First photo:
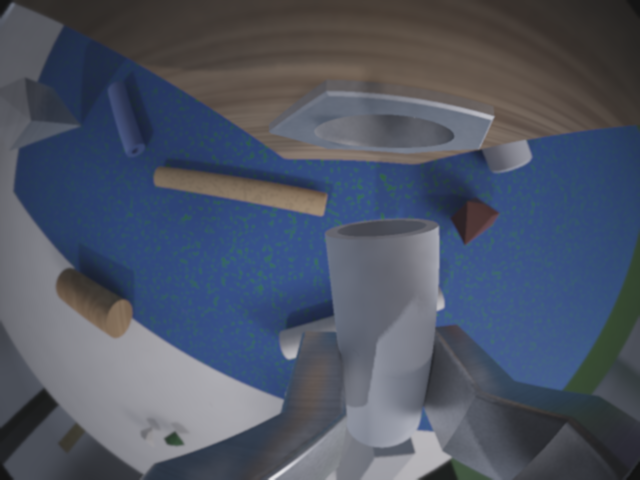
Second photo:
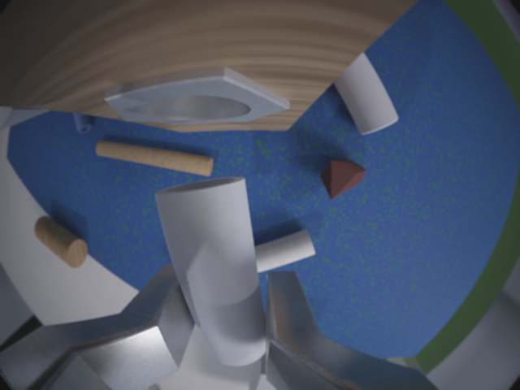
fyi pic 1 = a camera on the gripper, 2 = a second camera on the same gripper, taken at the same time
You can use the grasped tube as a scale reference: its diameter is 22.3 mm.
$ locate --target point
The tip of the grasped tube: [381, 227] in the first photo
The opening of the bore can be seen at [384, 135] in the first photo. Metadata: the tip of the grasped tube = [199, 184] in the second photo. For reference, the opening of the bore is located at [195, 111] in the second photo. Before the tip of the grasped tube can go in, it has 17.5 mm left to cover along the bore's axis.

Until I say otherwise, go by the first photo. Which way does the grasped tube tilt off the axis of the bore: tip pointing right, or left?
left

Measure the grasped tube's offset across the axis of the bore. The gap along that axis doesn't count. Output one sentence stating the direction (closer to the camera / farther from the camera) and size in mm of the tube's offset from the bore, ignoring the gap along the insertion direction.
The tube is 2 mm farther from the camera.

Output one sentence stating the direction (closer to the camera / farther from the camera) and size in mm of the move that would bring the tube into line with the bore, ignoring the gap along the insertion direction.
Move it 2 mm closer to the camera.

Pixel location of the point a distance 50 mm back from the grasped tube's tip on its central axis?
[383, 403]

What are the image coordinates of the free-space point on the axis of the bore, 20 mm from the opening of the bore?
[381, 241]

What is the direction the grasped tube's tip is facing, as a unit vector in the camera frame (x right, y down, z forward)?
[-0.12, -0.97, -0.19]

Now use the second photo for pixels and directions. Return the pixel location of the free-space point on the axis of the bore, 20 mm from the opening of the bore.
[195, 196]

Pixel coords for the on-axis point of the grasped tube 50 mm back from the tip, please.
[234, 330]

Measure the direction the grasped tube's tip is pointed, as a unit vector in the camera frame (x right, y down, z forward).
[-0.12, -0.97, -0.19]

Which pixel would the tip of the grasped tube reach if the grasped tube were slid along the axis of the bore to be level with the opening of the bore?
[199, 112]

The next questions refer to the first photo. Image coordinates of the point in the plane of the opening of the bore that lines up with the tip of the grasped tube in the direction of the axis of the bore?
[384, 137]
